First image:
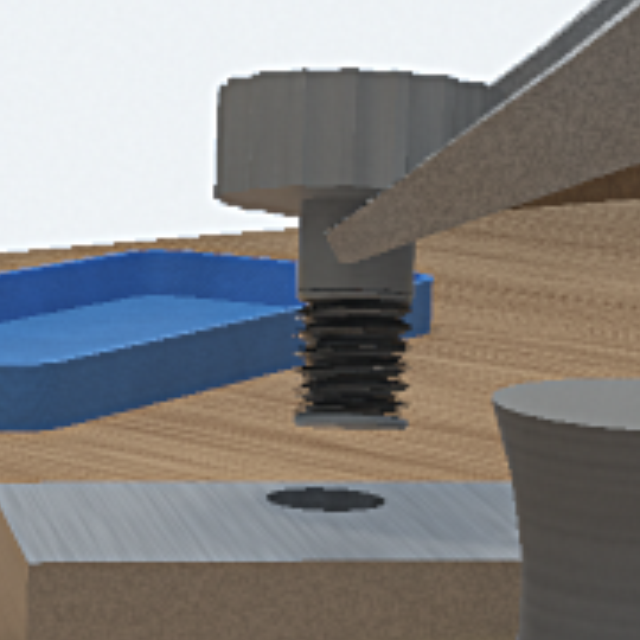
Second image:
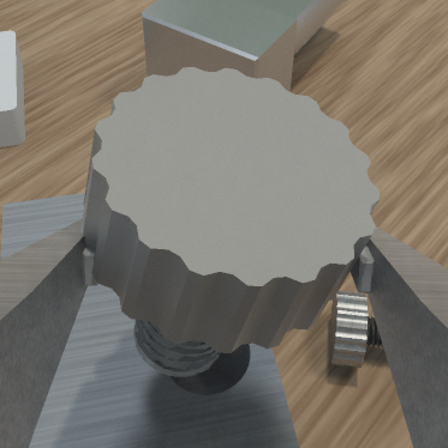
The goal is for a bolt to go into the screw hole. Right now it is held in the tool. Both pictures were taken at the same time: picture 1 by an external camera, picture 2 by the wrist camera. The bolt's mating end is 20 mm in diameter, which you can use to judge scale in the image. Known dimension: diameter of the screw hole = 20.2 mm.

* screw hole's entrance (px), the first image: (325, 499)
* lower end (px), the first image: (350, 427)
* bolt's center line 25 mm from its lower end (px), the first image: (355, 276)
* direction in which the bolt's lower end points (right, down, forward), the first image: [-0.04, 1.00, -0.01]
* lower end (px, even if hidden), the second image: (177, 335)
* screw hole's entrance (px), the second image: (207, 353)
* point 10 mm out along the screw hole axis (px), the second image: (206, 330)
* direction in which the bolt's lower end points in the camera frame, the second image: [-0.25, 0.72, 0.65]
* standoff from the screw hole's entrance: 13.5 mm
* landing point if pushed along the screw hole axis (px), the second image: (179, 367)
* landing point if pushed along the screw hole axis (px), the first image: (347, 507)
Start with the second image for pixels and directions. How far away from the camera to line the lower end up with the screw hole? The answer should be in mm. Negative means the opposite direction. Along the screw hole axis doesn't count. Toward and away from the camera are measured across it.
+3.1
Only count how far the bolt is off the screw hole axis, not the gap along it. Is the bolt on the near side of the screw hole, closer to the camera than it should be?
Yes
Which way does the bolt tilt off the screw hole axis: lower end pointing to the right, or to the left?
left
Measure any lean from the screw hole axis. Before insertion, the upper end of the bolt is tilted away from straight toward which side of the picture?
Right
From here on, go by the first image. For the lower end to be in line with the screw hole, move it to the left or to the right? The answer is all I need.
left
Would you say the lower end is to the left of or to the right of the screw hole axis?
right
